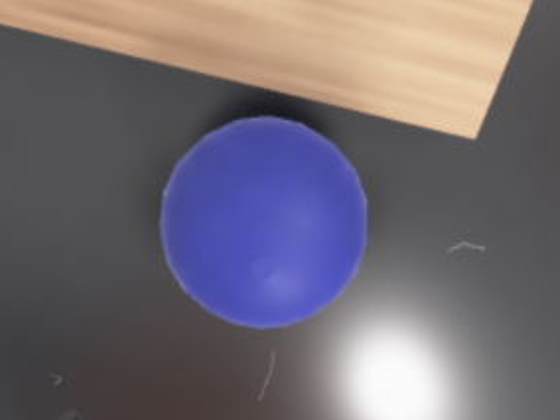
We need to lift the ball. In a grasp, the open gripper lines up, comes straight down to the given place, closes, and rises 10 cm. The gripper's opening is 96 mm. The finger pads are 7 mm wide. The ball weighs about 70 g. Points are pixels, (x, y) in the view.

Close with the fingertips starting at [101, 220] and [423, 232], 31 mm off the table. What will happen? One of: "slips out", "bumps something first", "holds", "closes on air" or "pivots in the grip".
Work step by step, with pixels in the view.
Way in: clear.
The fingers overlap it by 30 mm from their tips.
Width at the pads: 60 mm
Once gripped, the pads press on it head-on.
Weight: about 70 g
Center of mass: [264, 226], 2 mm horizontally from the middle of where it's gripped
The pads can hold that.
Answer: holds
